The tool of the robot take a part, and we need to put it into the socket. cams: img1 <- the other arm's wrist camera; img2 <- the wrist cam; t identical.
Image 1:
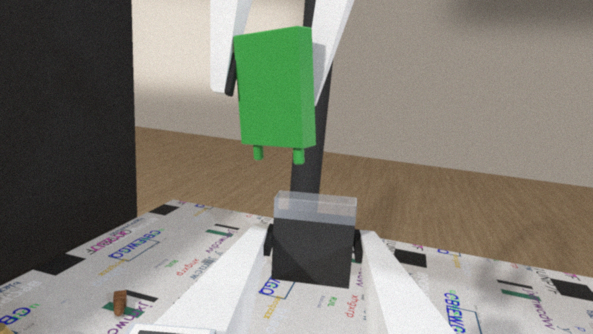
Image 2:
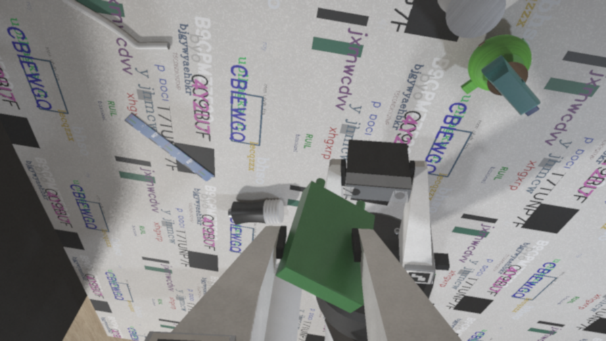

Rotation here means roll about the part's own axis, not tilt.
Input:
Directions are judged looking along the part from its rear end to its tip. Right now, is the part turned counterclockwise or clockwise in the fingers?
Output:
Clockwise
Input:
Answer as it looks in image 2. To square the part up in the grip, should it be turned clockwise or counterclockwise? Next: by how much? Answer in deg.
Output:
Counterclockwise, 28°
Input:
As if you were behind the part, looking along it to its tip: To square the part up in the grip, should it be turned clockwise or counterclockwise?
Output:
Counterclockwise
